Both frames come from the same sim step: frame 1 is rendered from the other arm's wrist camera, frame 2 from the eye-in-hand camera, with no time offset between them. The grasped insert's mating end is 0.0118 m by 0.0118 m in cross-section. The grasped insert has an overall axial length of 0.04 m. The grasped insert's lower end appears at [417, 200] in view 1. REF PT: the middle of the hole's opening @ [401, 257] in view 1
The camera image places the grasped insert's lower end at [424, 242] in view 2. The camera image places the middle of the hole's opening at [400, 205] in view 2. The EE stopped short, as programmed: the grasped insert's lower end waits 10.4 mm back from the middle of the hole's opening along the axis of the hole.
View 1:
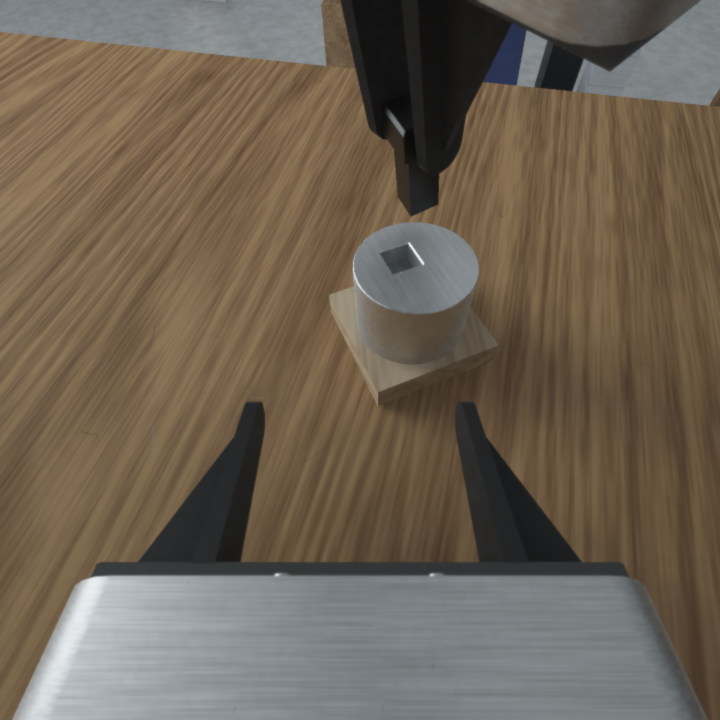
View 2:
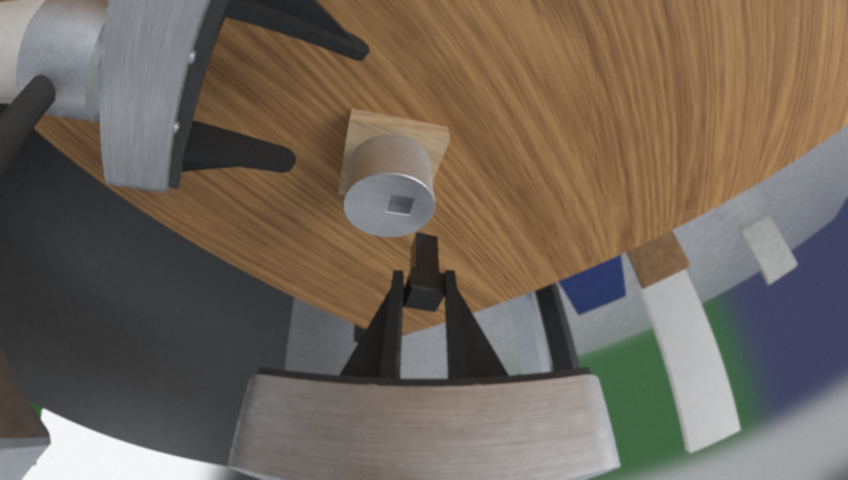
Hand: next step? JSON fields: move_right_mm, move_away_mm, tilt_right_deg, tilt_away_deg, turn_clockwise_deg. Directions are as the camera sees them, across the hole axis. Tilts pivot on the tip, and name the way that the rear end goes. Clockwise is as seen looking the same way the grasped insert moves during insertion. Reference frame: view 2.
{"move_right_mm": -11.4, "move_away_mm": -18.6, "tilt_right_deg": 3, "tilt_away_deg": 11, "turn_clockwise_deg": 0}
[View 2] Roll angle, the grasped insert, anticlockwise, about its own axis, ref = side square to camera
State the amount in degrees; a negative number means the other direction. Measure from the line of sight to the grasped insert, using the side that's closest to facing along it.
-16
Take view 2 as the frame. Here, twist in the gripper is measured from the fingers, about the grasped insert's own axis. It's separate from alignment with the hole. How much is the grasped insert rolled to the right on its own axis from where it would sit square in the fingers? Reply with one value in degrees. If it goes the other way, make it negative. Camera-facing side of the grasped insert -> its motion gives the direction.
+16
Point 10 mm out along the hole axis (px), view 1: [402, 238]
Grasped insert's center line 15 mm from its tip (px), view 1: [417, 170]
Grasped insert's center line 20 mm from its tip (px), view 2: [424, 268]
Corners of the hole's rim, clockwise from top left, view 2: [391, 195], [415, 199], [409, 215], [386, 211]
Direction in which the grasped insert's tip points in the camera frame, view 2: [0.00, -0.66, 0.75]
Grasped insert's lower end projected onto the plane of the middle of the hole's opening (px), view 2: [422, 227]
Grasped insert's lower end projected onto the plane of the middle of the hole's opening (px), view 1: [415, 221]
